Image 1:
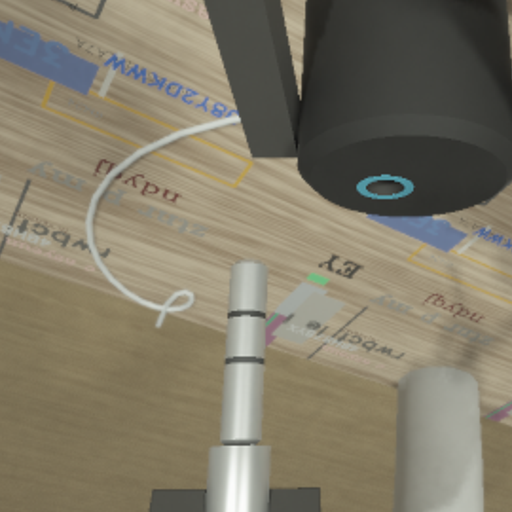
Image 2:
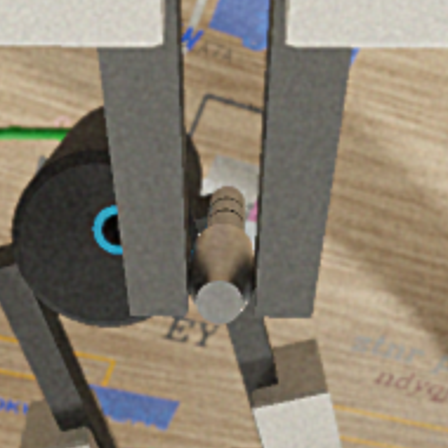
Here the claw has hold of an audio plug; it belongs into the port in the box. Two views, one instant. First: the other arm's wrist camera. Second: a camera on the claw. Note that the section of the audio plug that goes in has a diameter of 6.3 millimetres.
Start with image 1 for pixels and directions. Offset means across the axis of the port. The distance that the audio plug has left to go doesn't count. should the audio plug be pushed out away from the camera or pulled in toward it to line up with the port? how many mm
pulled in toward the camera, 6.8 mm
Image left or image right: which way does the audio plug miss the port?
Image left
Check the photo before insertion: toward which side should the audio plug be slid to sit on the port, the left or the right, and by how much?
The right, 22.8 mm
